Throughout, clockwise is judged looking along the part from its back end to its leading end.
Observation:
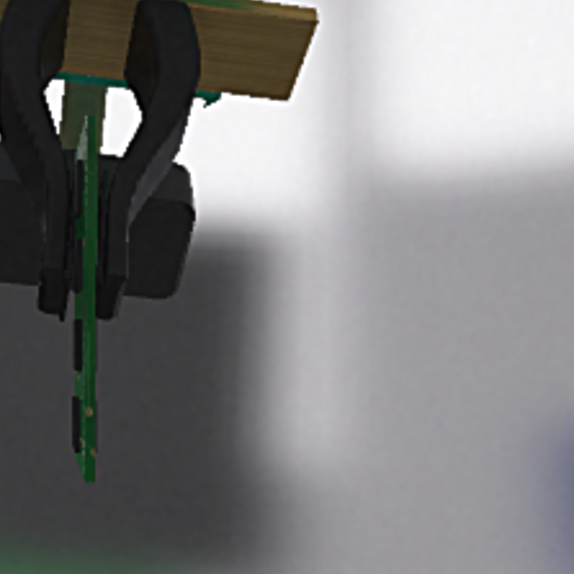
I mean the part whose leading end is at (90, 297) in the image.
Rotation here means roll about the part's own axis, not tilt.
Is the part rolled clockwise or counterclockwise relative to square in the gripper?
Clockwise
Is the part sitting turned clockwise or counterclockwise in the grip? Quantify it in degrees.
Clockwise, 6°
